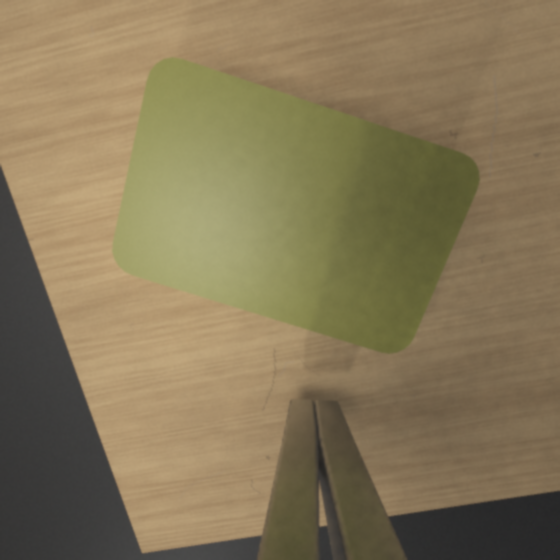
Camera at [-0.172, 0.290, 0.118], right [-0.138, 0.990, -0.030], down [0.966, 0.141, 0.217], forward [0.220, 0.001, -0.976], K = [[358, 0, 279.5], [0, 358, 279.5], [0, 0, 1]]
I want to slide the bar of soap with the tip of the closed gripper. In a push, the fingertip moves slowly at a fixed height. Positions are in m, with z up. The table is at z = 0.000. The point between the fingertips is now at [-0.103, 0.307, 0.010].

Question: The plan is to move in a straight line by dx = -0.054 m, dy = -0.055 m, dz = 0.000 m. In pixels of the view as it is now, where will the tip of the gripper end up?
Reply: [160, 231]

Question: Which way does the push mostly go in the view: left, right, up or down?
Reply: up

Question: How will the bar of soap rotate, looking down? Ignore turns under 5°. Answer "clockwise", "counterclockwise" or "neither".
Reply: clockwise
